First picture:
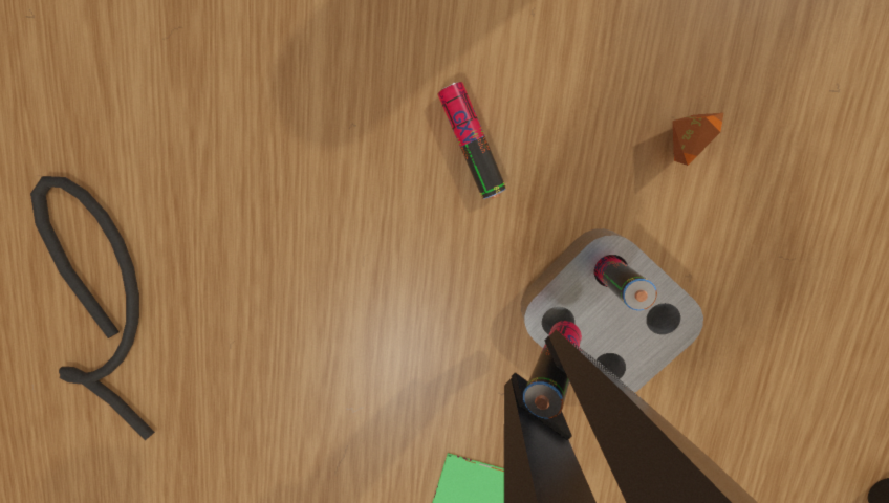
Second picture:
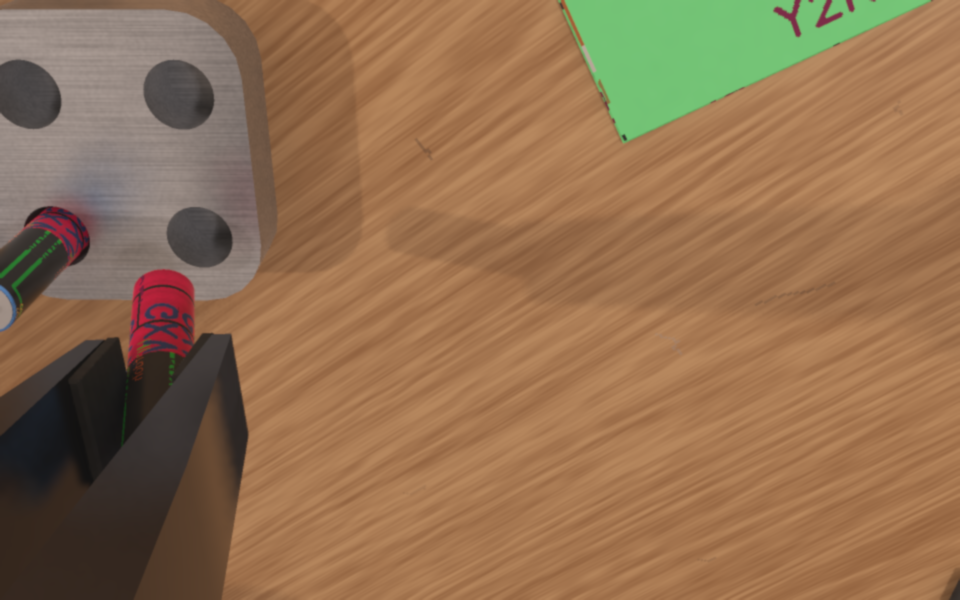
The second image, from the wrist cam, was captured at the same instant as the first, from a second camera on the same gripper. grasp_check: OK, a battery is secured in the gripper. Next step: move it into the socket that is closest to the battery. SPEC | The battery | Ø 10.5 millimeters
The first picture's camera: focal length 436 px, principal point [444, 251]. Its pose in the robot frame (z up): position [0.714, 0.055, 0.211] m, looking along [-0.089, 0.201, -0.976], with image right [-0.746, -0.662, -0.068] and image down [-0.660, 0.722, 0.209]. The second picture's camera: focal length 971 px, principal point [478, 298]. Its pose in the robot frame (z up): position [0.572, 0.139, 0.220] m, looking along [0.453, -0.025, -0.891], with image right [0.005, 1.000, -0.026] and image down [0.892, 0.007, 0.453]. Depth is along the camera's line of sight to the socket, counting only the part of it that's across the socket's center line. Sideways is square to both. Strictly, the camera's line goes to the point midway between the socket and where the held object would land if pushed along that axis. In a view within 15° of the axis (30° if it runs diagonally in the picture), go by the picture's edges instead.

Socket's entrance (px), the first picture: [558, 322]
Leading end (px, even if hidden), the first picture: [566, 334]
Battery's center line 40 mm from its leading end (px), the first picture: [545, 393]
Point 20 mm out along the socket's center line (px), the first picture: [568, 343]
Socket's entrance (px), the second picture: [199, 237]
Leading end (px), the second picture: [164, 291]
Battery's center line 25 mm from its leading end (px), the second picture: [160, 388]
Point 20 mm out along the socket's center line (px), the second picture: [167, 282]
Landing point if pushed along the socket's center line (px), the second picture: [194, 248]
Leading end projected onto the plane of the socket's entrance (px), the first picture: [556, 315]
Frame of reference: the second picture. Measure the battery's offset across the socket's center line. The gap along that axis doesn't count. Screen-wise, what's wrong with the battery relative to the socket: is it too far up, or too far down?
It's too far down on the screen.
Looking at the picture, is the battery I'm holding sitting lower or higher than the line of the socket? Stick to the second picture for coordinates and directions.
lower
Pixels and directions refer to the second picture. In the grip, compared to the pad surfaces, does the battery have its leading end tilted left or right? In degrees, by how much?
Left, 13°
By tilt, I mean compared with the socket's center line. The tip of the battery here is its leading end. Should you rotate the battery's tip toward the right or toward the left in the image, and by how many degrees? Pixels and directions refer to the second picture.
Toward the right, 14°
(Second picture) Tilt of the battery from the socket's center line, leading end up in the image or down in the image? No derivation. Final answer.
Up
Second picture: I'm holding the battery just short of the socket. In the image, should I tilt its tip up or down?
Down
